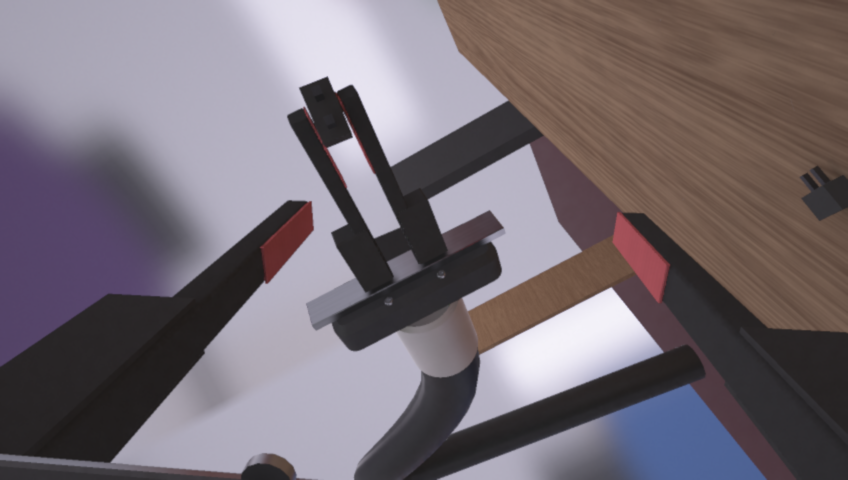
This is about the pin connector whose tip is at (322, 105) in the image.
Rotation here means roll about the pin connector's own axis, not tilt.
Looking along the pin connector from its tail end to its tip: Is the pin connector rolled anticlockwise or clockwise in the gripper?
anticlockwise

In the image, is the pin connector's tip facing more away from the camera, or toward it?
toward

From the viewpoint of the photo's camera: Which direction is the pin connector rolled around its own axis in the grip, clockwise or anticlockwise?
clockwise
